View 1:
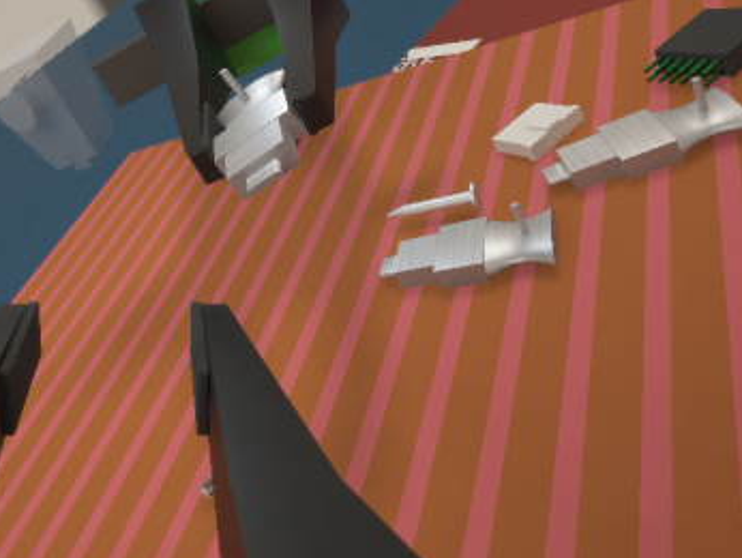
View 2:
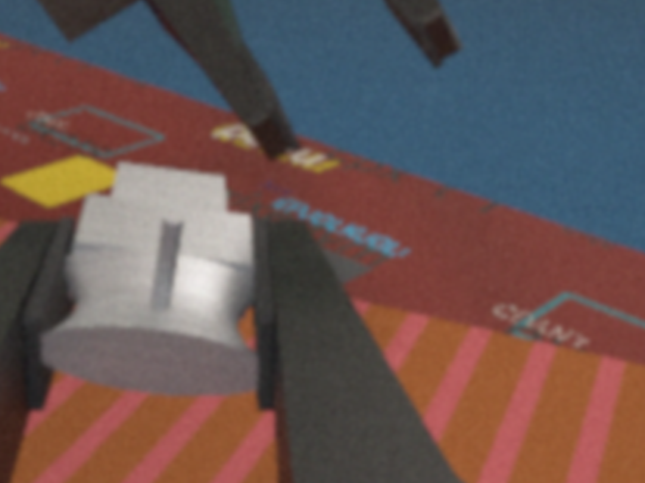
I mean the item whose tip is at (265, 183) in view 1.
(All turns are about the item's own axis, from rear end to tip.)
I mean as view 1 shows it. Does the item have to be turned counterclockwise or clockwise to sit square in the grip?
Clockwise

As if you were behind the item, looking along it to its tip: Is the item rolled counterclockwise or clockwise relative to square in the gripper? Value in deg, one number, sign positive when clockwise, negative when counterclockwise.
8.8

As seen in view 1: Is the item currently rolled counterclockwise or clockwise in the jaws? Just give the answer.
Counterclockwise
